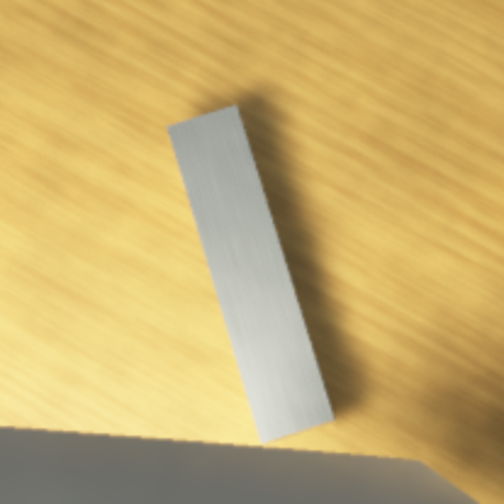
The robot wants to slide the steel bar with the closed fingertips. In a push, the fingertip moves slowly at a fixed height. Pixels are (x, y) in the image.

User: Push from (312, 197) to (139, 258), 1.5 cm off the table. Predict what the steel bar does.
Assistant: It slides, and turns counterclockwise by about 50° (seen from above).

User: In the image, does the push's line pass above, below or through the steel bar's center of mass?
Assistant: Above it

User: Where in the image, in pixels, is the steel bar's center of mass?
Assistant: (251, 274)

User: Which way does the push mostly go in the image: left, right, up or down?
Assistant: left
